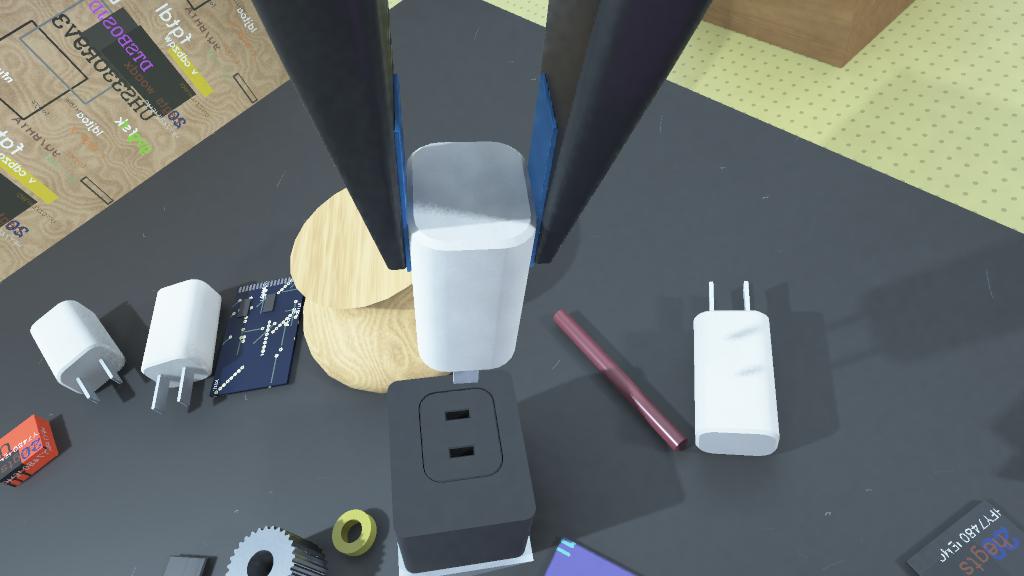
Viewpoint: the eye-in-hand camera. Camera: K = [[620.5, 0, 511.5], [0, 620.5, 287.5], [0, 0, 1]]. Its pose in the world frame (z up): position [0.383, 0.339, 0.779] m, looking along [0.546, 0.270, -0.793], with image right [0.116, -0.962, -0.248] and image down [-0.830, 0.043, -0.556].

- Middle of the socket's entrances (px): (459, 432)
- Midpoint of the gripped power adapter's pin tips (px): (463, 359)
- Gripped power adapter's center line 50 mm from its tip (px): (468, 238)
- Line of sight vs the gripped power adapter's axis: 28.2°
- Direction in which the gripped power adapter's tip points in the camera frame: [-0.08, 0.57, 0.82]
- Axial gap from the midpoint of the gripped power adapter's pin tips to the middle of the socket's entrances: 43.7 mm
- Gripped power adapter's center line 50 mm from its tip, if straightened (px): (463, 227)
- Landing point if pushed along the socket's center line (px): (464, 431)

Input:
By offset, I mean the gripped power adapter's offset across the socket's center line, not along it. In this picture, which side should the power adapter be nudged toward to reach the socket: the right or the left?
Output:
It should be nudged toward the left.

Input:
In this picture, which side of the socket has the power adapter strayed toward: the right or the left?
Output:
It has strayed toward the right.

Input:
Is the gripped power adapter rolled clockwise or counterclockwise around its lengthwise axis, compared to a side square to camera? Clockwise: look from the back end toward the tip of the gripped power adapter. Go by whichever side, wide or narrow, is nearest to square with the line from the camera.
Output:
Counterclockwise

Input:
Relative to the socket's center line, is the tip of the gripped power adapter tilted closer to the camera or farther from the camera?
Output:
Farther

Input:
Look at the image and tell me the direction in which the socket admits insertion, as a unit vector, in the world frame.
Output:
[-0.09, 0.30, -0.95]

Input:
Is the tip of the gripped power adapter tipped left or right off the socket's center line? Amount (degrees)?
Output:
Left, 1.1°

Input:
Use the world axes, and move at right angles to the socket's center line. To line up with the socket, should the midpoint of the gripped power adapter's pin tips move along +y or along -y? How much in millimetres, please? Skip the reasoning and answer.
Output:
+y, 1.2 mm

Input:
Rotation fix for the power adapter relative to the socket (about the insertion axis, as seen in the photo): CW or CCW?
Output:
CCW

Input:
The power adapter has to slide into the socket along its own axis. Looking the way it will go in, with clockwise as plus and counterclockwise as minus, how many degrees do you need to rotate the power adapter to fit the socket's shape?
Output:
-2.6°

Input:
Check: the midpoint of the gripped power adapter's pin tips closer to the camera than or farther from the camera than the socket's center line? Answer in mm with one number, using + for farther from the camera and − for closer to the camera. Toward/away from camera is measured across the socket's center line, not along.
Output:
0.4
